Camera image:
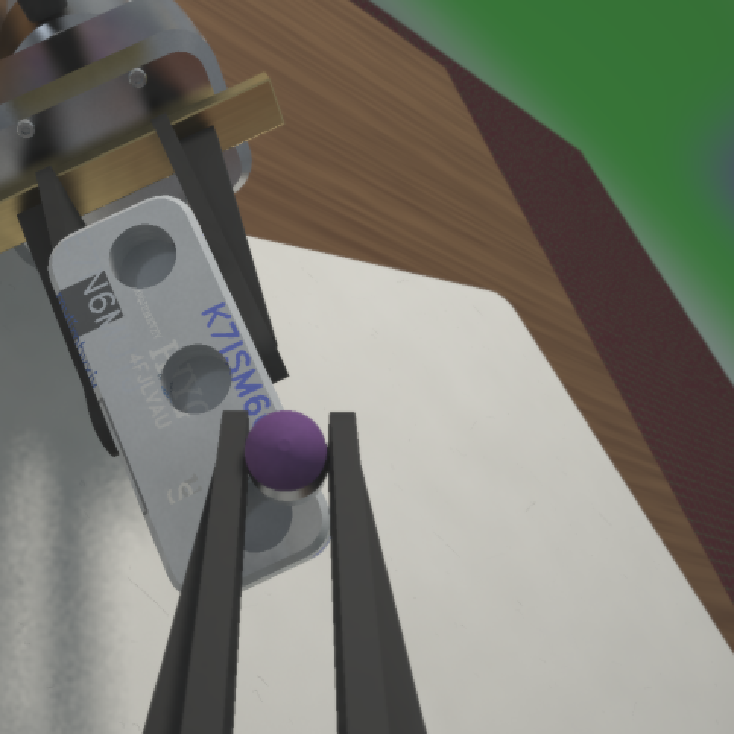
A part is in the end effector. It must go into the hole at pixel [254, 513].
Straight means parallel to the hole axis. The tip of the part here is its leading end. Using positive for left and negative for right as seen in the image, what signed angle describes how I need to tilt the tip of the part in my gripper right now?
-4°

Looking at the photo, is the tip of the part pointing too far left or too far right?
It's pointing too far left.

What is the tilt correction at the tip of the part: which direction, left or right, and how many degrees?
Right, 4°

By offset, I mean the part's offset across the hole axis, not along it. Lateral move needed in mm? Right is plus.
-6.8 mm

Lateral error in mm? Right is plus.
6.8 mm

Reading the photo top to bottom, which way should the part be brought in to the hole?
Toward the bottom

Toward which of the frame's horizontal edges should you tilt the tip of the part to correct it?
Toward the bottom edge

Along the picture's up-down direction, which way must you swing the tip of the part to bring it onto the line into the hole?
Downward

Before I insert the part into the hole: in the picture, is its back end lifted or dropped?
Dropped
